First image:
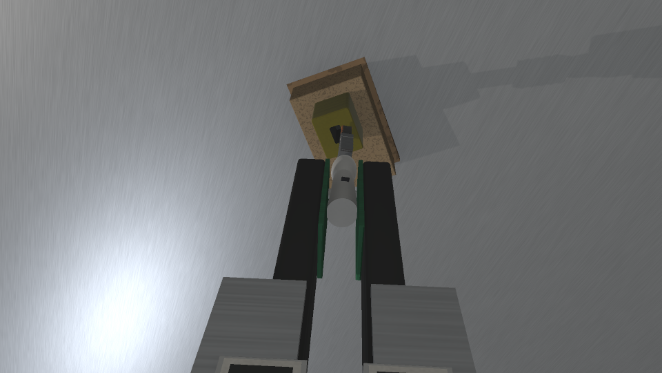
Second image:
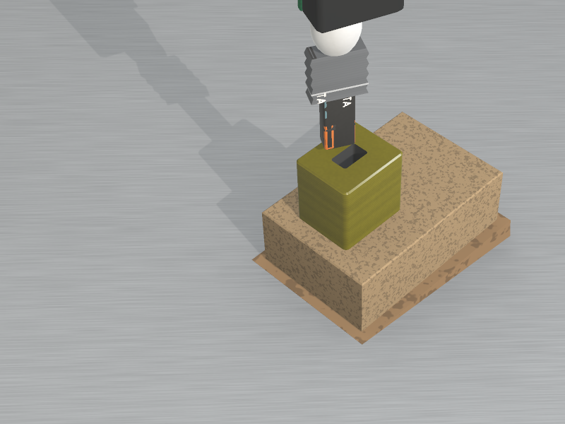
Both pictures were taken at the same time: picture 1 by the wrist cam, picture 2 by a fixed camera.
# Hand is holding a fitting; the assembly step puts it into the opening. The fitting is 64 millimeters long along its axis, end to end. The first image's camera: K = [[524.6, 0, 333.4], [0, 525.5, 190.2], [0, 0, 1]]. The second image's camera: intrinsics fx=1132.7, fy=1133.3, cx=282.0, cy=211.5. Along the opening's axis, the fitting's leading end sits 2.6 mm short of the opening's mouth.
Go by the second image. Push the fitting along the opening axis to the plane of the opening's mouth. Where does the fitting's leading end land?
(337, 149)
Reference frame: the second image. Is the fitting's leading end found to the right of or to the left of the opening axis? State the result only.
Left
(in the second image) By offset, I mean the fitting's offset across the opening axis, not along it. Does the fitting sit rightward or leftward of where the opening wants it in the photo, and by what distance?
Leftward, 3 mm
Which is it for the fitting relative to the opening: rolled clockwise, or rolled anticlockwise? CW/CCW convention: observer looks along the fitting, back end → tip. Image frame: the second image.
Clockwise
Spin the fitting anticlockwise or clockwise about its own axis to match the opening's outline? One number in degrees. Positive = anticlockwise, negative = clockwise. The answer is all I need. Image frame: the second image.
29
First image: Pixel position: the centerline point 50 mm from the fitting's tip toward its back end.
(343, 191)
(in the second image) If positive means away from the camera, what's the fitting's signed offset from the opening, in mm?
+3 mm
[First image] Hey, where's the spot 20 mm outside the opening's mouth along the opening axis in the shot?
(336, 154)
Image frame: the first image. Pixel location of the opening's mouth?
(337, 134)
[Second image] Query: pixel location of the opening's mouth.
(349, 156)
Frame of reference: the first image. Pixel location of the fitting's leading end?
(345, 133)
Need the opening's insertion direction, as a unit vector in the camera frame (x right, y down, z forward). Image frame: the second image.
[0.04, 0.69, 0.72]
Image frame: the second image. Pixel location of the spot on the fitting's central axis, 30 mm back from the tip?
(336, 43)
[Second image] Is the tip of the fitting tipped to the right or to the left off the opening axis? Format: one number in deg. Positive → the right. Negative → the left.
0
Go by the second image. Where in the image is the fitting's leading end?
(337, 141)
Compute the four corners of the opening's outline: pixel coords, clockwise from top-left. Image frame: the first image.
(329, 127), (339, 124), (345, 140), (335, 144)
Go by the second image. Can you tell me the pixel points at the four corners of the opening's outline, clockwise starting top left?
(330, 159), (353, 143), (368, 152), (345, 169)
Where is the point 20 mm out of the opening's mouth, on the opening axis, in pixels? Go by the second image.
(349, 93)
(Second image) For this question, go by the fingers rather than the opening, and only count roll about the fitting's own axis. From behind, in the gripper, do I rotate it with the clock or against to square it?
against
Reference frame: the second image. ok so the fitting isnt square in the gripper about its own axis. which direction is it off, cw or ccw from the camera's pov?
cw
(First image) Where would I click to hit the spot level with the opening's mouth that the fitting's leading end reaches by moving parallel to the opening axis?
(345, 131)
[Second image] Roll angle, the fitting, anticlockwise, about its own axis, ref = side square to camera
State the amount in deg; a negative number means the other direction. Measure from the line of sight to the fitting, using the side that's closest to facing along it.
17
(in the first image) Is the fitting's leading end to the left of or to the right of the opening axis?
Right
